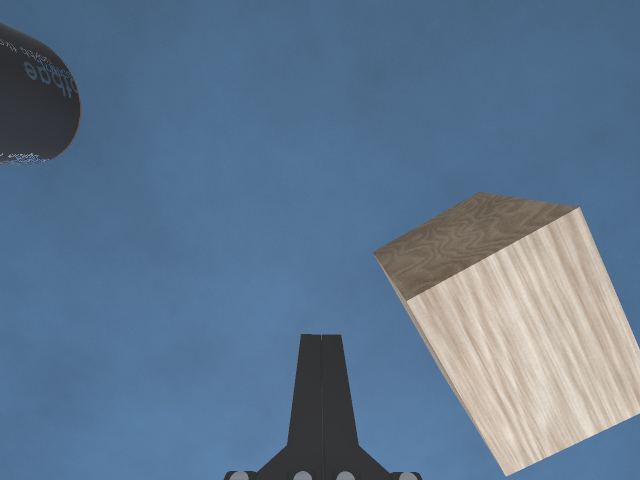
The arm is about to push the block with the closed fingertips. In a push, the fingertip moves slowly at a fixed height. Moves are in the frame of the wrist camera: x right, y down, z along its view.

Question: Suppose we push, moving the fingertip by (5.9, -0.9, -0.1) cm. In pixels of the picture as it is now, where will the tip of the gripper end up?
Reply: (473, 325)

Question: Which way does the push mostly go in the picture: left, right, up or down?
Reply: right

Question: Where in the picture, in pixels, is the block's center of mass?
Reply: (490, 313)

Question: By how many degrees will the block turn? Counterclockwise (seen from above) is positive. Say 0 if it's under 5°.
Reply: 0
